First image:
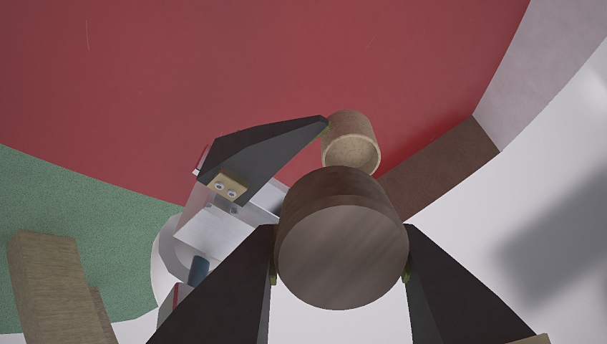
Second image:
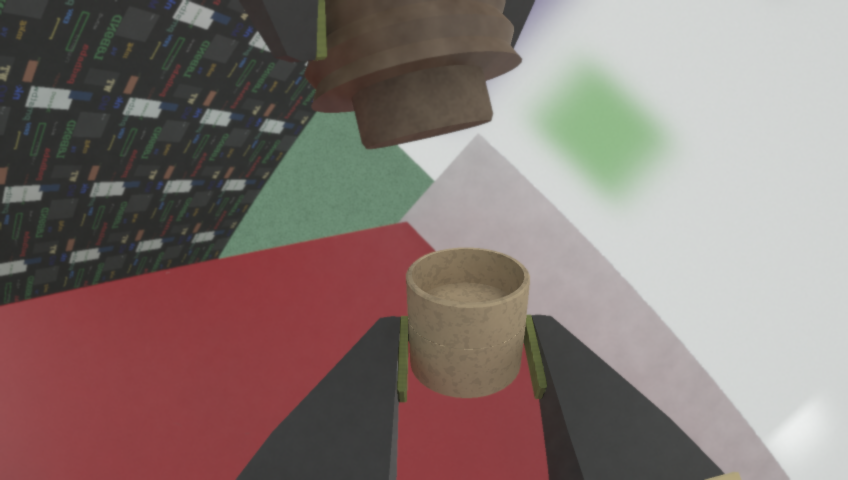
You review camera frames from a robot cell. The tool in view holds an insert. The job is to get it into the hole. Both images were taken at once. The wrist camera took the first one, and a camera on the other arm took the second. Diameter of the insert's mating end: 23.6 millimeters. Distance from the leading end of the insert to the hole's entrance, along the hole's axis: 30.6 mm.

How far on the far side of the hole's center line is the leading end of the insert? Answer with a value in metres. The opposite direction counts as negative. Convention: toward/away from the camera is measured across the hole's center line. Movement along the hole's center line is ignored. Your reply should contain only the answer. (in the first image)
-0.0023

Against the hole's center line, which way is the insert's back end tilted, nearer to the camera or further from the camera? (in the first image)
Nearer

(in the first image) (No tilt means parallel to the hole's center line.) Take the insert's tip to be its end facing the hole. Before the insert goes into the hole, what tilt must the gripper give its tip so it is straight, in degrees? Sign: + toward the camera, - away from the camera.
+18°

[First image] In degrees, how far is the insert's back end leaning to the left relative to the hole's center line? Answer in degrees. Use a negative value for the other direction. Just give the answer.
-3

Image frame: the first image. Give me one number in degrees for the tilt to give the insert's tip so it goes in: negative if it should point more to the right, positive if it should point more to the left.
-3°

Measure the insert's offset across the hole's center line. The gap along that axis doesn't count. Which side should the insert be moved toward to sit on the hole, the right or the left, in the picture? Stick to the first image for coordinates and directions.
right

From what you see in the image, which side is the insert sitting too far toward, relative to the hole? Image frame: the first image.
The left
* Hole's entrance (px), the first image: [351, 160]
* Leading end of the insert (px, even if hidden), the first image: [333, 206]
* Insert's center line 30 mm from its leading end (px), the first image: [341, 252]
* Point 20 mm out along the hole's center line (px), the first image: [357, 189]
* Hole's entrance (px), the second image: [468, 272]
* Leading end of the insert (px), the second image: [429, 134]
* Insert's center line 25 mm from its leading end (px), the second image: [397, 3]
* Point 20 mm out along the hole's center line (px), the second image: [469, 182]
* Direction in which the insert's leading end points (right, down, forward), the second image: [0.22, 0.96, 0.17]
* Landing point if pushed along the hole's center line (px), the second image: [431, 288]
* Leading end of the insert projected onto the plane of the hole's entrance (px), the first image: [329, 158]
